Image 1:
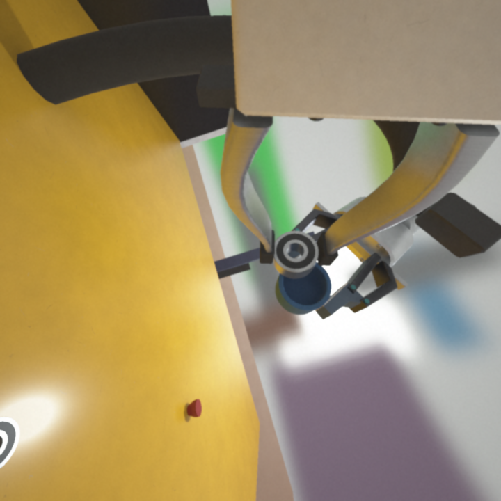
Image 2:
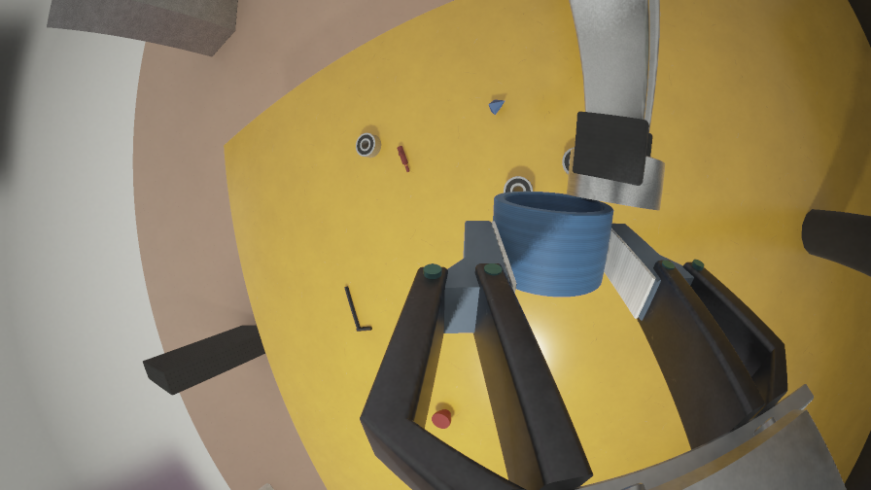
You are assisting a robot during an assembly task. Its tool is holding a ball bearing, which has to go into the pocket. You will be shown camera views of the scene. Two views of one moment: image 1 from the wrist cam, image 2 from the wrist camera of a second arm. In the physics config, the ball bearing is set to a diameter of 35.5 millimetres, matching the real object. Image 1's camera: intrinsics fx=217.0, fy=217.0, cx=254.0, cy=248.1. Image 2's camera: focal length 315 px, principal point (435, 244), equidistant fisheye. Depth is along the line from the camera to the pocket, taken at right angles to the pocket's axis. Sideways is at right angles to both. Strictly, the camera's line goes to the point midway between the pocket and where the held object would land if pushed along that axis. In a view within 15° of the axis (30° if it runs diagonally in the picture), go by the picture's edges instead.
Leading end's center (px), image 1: (293, 258)
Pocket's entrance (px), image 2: (554, 200)
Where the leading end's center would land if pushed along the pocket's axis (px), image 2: (612, 206)
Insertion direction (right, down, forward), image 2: [0.00, 0.95, 0.31]
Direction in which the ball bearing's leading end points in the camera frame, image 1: [0.09, 0.41, 0.91]

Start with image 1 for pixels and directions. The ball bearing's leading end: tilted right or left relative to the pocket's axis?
Right

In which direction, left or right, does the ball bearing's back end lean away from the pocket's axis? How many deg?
Left, 5.9°
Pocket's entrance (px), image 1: (305, 282)
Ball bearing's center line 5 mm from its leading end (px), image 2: (614, 187)

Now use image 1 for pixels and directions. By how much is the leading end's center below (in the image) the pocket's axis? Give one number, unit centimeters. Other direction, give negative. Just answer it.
-2.06
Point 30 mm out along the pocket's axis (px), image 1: (314, 271)
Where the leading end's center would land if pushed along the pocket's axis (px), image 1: (293, 259)
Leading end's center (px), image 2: (613, 201)

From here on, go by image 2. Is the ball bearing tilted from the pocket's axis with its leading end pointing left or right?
Left

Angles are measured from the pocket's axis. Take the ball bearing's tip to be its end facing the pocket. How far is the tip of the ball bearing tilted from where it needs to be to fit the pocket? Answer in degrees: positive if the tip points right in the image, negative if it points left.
-1.5°
